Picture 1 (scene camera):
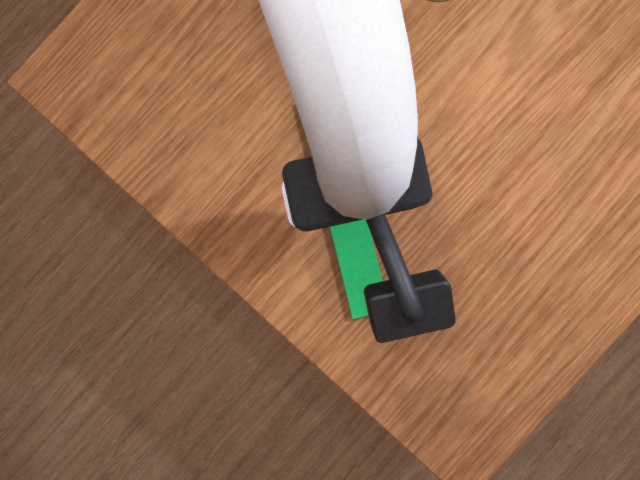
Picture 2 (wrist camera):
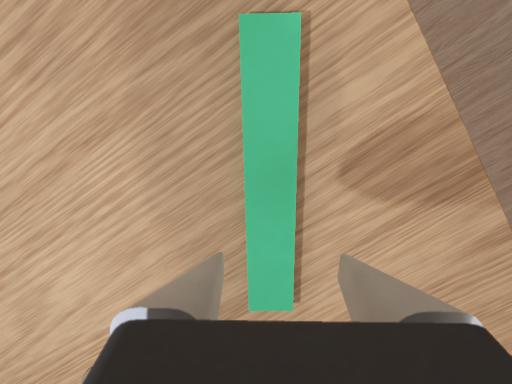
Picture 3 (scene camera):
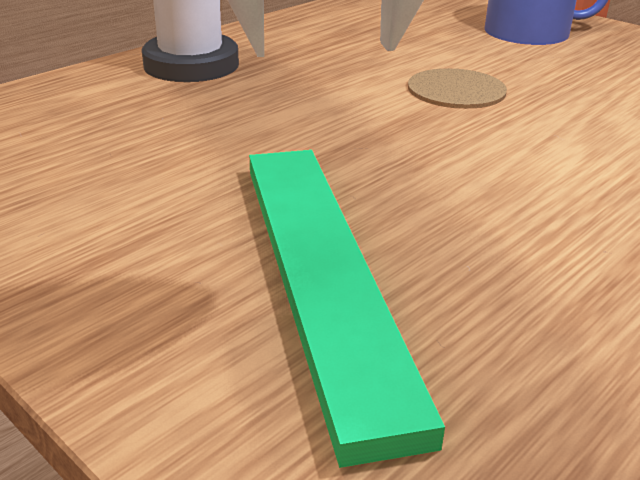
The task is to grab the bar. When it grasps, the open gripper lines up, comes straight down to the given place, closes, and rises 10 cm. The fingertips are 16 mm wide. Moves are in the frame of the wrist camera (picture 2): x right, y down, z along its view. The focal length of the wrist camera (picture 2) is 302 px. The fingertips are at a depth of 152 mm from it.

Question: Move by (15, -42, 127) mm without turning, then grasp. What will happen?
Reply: A finger hits the bar on the way in.

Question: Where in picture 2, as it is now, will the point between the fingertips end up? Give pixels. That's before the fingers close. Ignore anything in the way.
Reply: (285, 187)

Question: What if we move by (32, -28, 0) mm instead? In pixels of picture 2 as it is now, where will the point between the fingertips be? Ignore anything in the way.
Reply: (344, 210)

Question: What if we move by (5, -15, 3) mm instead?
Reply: (290, 236)

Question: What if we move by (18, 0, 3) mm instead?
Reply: (315, 264)

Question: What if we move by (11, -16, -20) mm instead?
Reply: (309, 241)

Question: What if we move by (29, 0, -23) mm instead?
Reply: (354, 279)

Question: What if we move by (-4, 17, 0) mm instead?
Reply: (273, 300)

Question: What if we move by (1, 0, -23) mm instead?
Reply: (288, 279)

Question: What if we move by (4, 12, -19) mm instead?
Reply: (293, 303)
